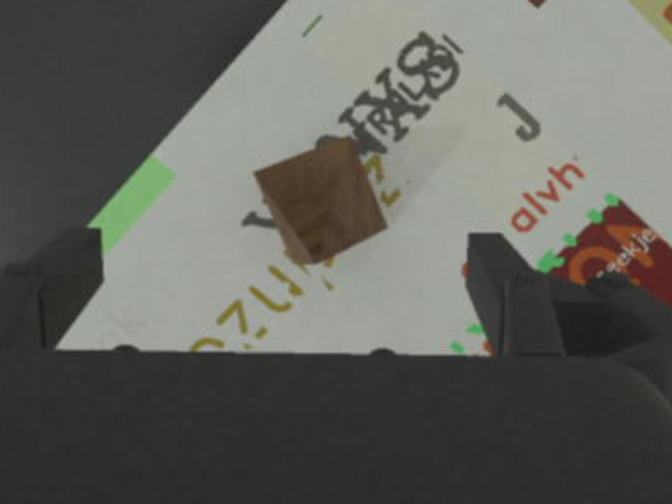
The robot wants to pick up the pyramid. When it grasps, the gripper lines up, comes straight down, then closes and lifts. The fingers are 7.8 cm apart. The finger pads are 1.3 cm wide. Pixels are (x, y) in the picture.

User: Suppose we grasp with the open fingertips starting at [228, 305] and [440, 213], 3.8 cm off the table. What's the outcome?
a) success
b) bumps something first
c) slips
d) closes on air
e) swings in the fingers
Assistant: a
